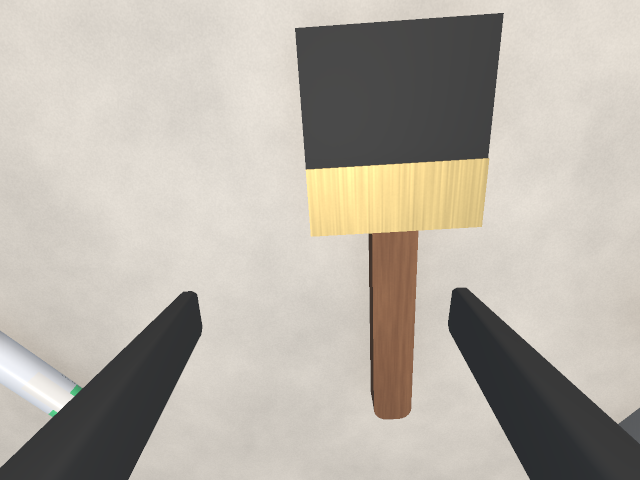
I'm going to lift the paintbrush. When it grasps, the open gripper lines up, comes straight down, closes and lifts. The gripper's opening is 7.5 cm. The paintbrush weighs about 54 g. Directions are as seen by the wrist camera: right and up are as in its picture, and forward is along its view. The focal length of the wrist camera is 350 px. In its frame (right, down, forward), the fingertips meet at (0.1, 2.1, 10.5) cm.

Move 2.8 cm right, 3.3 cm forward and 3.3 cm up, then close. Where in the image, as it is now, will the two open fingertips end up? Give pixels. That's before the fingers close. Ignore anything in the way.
(298, 210) and (489, 207)

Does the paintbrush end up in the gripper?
Yes.

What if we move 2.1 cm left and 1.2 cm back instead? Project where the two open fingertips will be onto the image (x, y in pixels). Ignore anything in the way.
(105, 320) and (387, 316)

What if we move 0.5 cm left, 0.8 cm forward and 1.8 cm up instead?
(192, 249) and (424, 246)

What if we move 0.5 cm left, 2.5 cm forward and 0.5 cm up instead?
(210, 284) and (412, 282)
